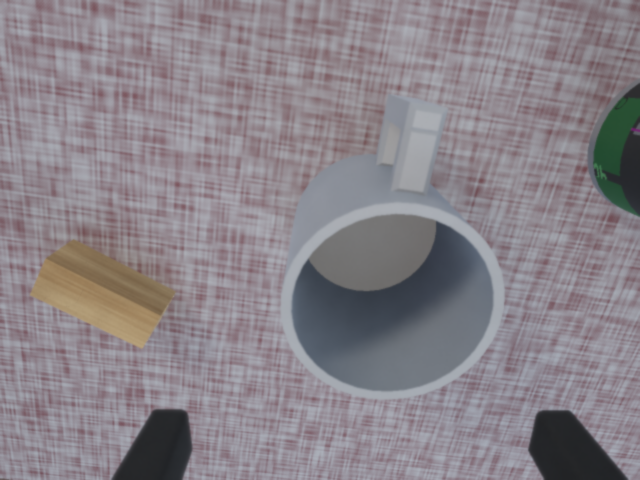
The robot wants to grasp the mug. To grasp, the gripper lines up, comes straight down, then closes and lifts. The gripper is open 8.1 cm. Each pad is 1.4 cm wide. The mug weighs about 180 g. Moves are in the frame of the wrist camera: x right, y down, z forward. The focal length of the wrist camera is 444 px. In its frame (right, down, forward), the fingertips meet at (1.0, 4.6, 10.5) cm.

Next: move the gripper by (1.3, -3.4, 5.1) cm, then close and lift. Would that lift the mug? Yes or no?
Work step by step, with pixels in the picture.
Open fingertips: (269, 273) and (499, 273)
Their height above the table: 6.6 cm
Way in: clear.
The fingers overlap it by 1.4 cm from their tips.
Width at the pads: 7.1 cm
Once gripped, the pads press on it about 10° from head-on.
Weight: about 180 g
Center of mass: (378, 241), 0.0 cm horizontally from the middle of where it's gripped
The pads can hold that.
Answer: Yes

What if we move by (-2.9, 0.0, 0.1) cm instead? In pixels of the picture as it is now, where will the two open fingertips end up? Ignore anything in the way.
(69, 429) and (406, 430)

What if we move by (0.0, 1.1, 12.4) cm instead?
(260, 349) and (417, 349)

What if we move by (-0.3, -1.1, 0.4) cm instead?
(182, 379) and (512, 380)

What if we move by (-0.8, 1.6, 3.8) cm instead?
(199, 430) and (451, 430)

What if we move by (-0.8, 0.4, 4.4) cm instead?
(204, 388) and (446, 388)
